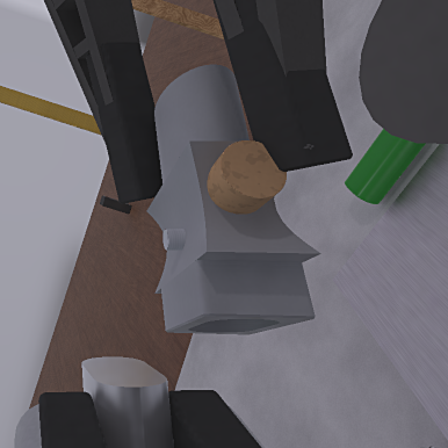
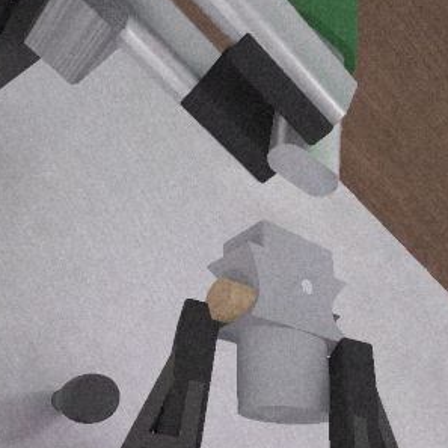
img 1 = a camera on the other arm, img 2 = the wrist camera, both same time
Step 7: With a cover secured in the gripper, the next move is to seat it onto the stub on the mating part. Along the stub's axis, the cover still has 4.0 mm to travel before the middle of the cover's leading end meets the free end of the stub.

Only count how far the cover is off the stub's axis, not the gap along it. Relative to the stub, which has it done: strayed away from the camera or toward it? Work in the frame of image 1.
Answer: away
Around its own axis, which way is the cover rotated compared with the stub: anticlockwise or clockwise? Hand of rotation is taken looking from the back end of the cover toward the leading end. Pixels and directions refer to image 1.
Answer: Clockwise
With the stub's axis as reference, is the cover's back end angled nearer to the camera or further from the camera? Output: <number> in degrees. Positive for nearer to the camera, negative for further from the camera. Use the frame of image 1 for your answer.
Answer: -13
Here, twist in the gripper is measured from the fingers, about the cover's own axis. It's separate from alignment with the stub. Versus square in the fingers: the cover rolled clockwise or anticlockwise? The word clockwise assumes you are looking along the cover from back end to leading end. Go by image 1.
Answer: Clockwise
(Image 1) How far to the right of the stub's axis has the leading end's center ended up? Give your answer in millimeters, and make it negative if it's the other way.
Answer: 18
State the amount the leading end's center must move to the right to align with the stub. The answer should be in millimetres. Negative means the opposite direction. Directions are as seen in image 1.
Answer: -18
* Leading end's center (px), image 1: (230, 326)
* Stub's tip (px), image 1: (120, 369)
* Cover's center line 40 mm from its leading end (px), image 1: (197, 131)
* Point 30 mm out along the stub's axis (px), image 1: (105, 176)
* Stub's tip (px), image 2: (303, 171)
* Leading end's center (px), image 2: (278, 247)
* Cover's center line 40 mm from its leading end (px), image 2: (285, 386)
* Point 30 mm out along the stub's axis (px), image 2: (294, 265)
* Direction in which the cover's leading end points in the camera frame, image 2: [-0.06, -0.91, 0.42]
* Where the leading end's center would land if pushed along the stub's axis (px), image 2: (280, 236)
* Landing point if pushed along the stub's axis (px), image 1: (233, 350)
